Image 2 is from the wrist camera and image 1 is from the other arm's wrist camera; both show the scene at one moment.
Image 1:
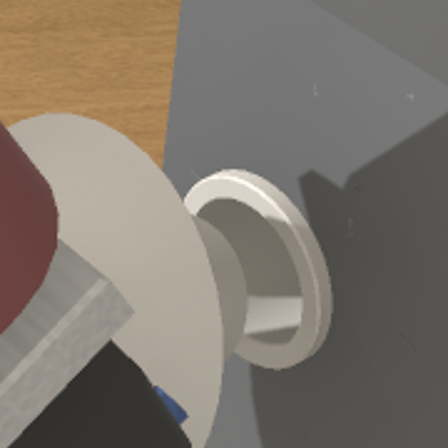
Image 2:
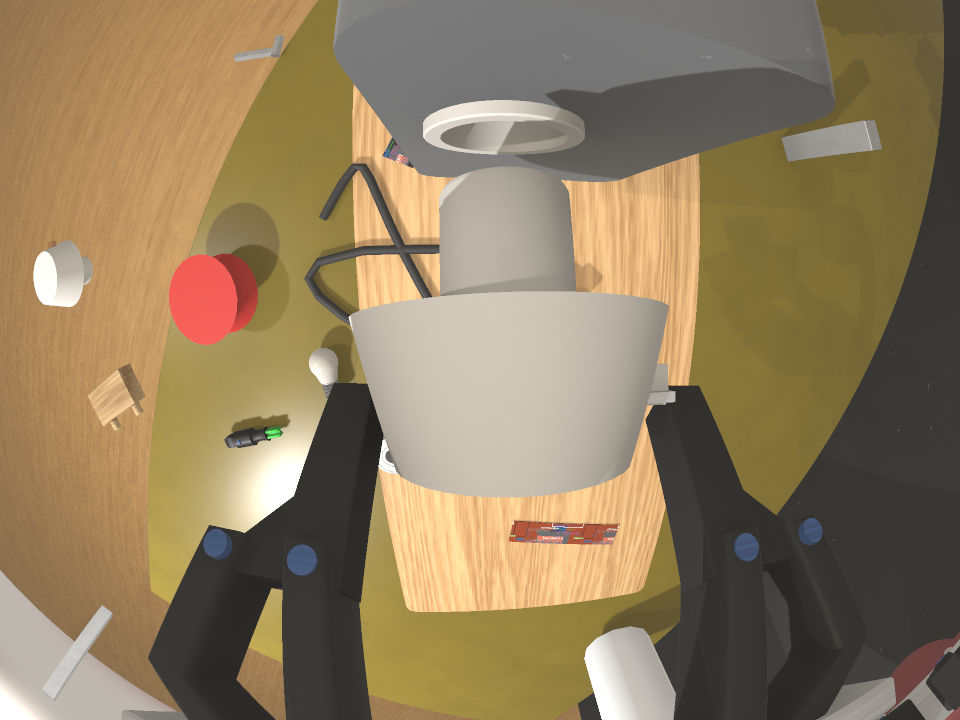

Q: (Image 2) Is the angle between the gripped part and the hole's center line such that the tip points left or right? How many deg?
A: 3° left
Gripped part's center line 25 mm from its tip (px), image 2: [509, 319]
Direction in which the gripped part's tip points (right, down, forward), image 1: [0.77, -0.24, 0.59]
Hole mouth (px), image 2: [503, 138]
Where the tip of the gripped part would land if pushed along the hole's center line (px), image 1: [245, 264]
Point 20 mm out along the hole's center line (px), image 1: [145, 325]

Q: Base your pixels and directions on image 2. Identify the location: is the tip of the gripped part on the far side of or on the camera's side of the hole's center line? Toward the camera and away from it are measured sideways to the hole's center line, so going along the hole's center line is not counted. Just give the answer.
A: Camera's side

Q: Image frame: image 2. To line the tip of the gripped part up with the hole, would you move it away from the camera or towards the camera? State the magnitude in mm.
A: 2.0 mm away
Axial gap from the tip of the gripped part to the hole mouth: 11.9 mm
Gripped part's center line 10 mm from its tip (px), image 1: [140, 304]
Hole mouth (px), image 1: [243, 275]
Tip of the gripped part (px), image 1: [187, 293]

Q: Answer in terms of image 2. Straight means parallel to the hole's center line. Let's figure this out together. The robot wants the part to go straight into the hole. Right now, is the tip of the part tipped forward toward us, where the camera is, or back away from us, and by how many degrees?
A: Back away from us, 16 degrees.

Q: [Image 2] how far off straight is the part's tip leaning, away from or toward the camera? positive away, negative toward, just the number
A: +16°
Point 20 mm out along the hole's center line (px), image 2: [503, 234]
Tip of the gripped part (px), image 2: [504, 193]
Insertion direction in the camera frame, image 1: [0.81, -0.43, 0.39]
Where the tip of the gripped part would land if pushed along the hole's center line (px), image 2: [504, 136]
